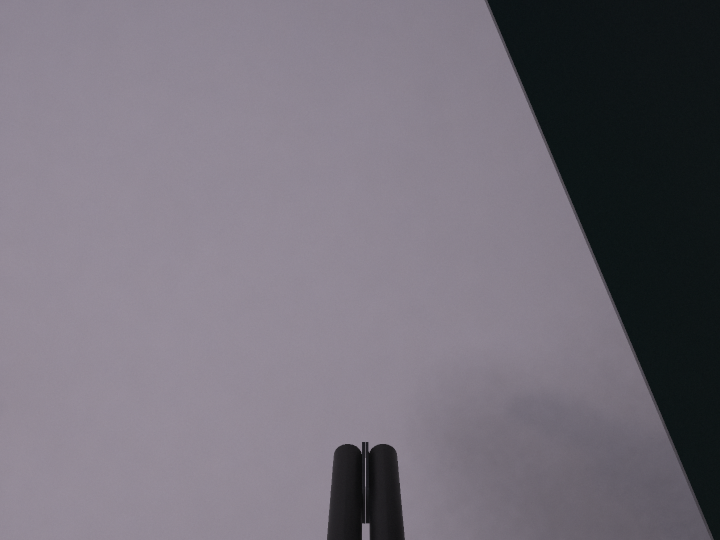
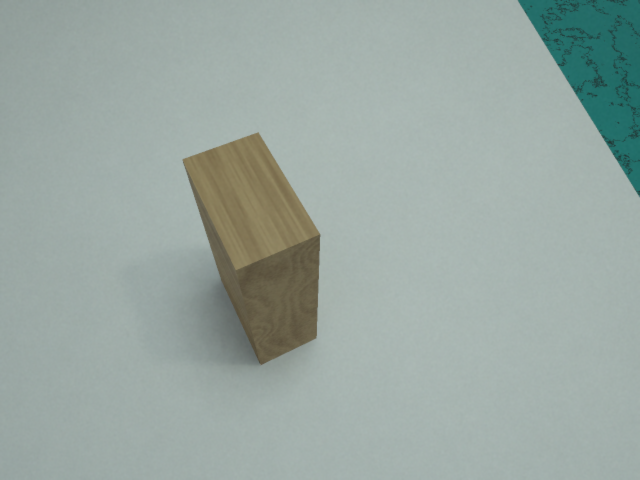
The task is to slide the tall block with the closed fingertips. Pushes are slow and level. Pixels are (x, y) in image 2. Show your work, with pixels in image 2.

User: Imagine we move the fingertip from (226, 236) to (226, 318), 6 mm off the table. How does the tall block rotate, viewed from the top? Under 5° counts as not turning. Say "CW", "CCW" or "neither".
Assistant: Center of mass: (259, 262)
Looking along the push, its line passes 17 mm right of the center of mass.
Pushing on the right turns it counterclockwise.
Answer: CCW
